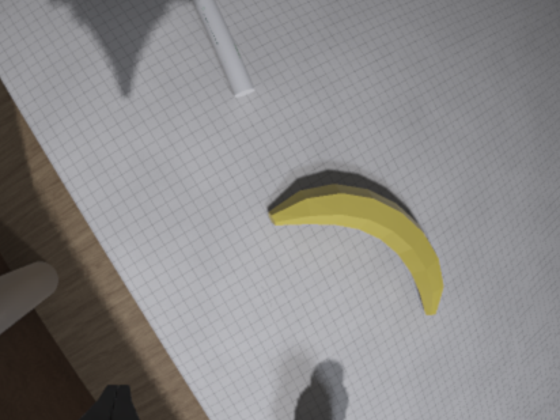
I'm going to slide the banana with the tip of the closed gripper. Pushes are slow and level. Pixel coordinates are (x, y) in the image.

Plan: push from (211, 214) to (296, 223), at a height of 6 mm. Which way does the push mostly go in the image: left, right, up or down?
right

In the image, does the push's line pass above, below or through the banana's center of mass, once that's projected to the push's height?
Through it

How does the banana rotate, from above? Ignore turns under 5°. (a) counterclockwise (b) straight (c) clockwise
b
